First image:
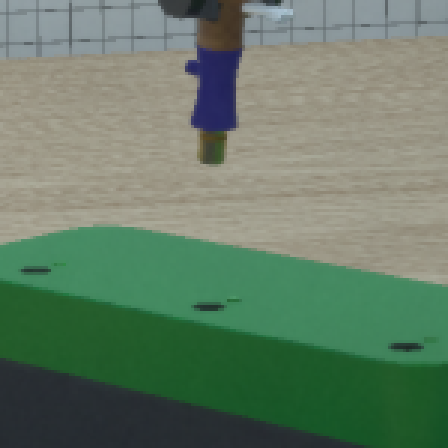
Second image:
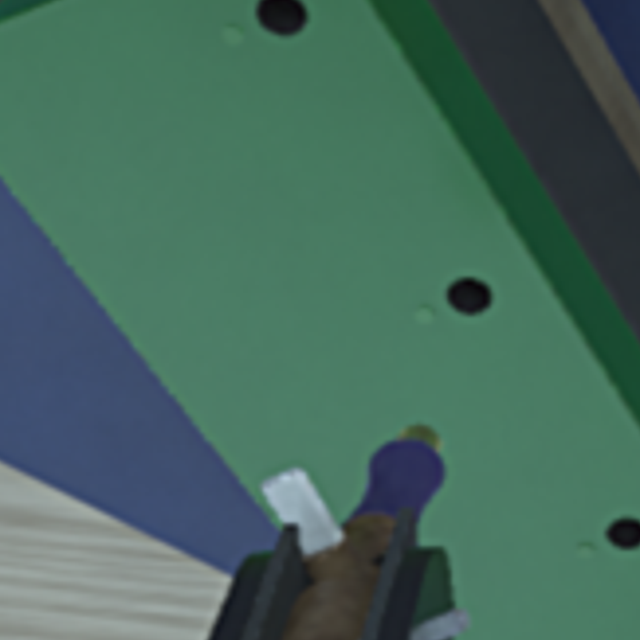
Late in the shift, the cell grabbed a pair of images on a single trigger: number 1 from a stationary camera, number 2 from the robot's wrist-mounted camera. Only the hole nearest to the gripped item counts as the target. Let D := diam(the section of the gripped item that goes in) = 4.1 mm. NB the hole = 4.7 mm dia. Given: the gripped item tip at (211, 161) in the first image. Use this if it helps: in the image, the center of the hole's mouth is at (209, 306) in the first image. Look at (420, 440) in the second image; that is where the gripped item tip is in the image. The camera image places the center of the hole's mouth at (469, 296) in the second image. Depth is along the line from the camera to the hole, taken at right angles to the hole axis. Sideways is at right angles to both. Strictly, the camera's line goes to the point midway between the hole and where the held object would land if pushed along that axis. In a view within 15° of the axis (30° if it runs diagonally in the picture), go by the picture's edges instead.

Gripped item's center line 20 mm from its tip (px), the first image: (220, 33)
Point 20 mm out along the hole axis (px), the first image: (209, 175)
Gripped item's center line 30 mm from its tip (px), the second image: (340, 627)
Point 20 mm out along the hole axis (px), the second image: (434, 412)
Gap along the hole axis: 21.7 mm
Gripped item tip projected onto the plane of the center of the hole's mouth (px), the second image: (459, 311)
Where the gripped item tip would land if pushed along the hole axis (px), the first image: (211, 303)

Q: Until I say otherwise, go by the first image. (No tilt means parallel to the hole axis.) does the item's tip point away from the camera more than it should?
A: yes

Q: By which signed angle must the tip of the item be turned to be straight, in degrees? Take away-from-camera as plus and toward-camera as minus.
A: -8°

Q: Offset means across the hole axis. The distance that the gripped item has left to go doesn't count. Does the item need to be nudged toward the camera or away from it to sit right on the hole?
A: Toward it

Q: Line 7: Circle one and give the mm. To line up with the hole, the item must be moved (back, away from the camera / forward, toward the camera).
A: Forward, toward the camera, 2.2 mm

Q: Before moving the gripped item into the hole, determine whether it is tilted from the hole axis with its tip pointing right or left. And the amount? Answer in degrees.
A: Left, 4°

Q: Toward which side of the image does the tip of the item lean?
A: Left
